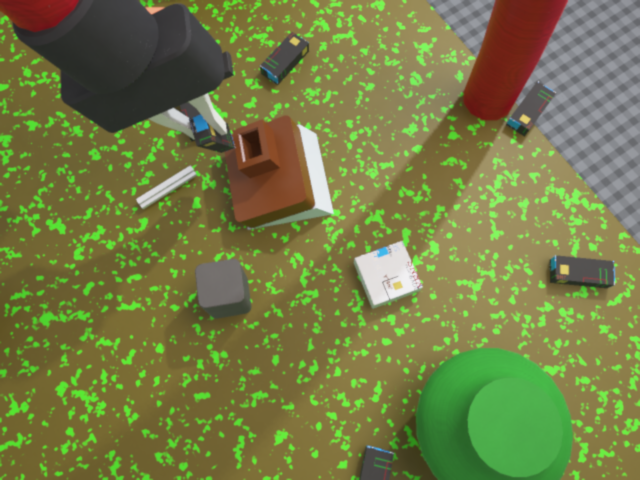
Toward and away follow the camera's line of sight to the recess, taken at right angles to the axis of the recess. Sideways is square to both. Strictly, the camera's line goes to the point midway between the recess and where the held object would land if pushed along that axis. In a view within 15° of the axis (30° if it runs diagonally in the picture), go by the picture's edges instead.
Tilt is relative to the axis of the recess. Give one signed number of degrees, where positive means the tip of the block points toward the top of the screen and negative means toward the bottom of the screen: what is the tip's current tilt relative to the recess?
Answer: 7.4

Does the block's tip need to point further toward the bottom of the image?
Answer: Yes

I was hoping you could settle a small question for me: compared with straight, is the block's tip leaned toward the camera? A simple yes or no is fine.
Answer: No

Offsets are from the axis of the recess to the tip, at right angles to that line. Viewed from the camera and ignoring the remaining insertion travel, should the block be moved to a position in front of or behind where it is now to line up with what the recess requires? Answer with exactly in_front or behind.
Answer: in_front

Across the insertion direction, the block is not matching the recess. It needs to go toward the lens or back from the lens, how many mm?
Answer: Toward the lens, 19.2 mm.

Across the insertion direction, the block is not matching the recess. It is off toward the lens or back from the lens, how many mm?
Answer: Back from the lens, 19.2 mm.
